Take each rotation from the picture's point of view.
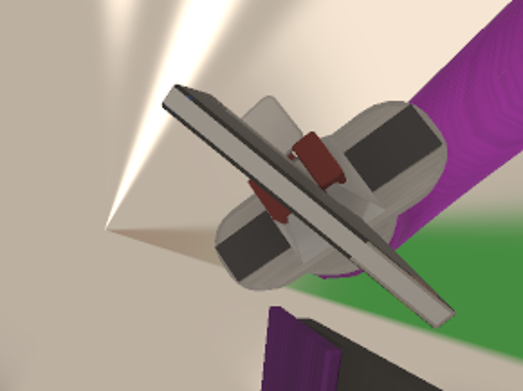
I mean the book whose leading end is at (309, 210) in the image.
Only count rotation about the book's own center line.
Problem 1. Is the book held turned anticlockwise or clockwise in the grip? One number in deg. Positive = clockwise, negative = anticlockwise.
-13
